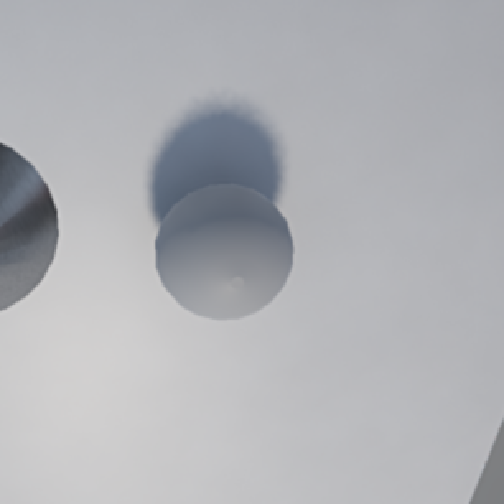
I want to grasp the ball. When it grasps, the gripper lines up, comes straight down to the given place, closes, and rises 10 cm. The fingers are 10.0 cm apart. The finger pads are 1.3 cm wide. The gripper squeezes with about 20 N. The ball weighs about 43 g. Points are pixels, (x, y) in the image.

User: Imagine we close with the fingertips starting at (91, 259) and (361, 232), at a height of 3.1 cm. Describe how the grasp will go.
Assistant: It's held firmly, and lifts cleanly.
